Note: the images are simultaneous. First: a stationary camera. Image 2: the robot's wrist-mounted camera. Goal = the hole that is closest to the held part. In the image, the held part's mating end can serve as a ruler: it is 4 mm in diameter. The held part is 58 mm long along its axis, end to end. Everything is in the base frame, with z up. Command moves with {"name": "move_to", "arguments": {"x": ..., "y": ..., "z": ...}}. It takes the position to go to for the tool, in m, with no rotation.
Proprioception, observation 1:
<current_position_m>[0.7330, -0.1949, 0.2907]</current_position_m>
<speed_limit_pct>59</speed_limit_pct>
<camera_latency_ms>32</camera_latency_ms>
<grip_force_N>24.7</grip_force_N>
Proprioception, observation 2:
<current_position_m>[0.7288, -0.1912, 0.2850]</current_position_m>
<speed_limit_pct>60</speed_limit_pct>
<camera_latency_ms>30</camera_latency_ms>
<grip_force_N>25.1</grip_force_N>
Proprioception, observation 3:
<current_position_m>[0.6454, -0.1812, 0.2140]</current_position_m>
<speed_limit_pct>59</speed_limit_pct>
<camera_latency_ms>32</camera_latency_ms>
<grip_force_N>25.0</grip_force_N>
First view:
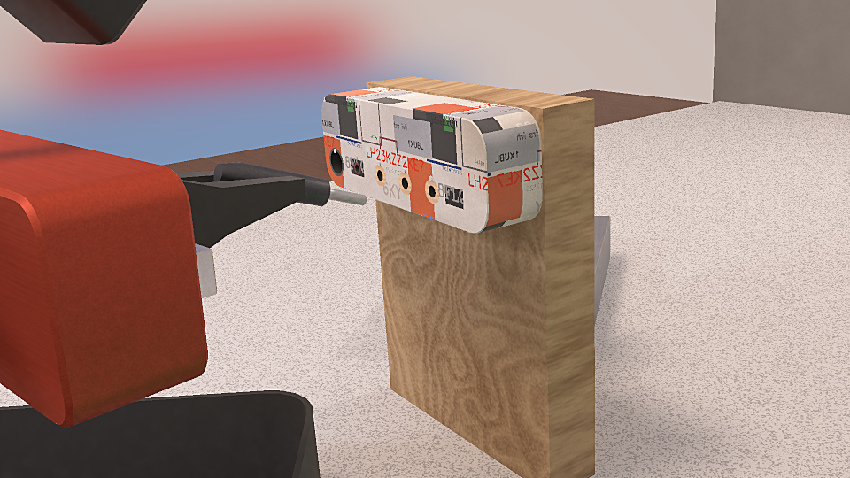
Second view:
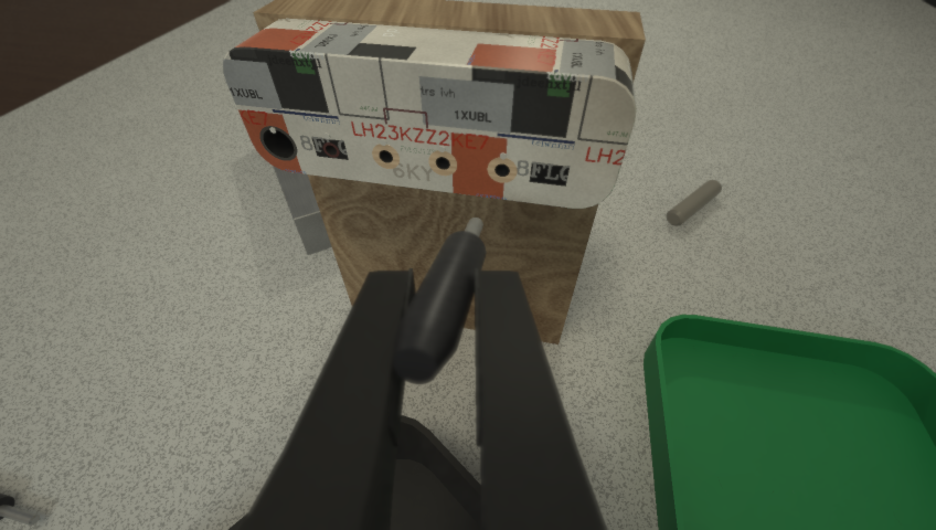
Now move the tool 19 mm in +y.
{"name": "move_to", "arguments": {"x": 0.6454, "y": -0.1622, "z": 0.2140}}
